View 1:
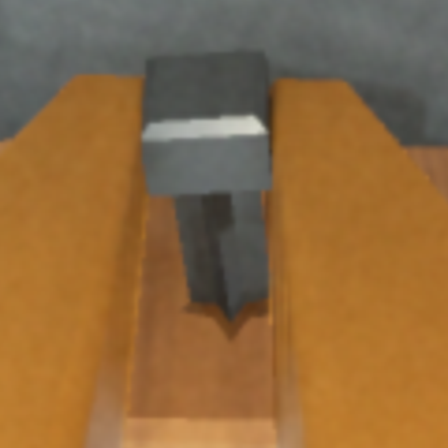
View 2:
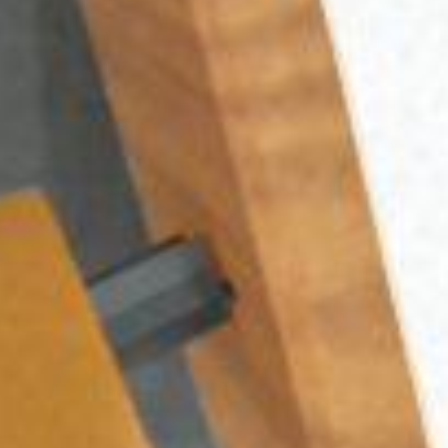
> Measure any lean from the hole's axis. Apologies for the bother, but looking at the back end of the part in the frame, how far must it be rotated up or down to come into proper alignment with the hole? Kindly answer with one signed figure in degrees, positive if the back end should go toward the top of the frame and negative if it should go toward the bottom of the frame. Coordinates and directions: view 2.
+6°

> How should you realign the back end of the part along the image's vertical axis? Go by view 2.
Tilt it up
